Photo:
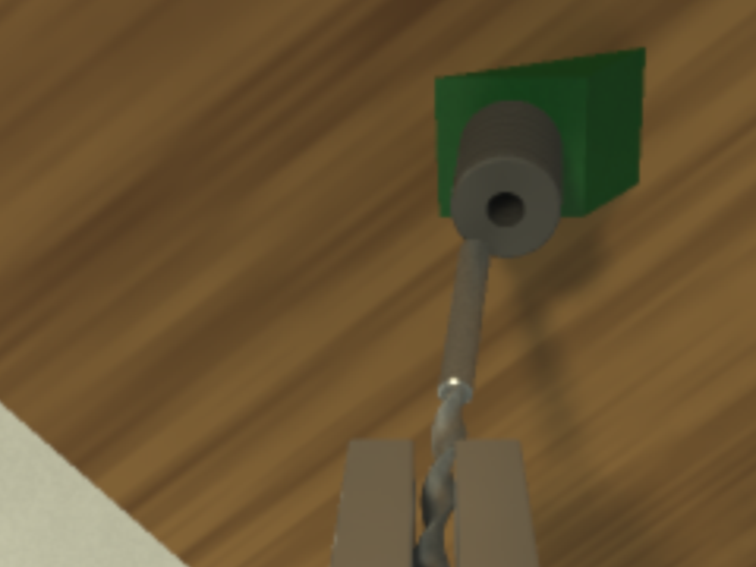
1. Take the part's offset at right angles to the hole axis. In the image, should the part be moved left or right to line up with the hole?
Right

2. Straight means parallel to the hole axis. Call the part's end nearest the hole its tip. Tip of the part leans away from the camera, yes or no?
No

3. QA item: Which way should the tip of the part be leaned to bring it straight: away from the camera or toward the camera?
The tip should be leaned 8° away from the camera.

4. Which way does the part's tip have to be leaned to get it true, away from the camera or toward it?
Away

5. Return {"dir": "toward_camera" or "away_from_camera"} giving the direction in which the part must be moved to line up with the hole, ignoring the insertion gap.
{"dir": "toward_camera"}

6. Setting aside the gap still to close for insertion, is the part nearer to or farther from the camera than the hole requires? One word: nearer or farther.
farther

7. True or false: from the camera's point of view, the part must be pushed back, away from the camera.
False
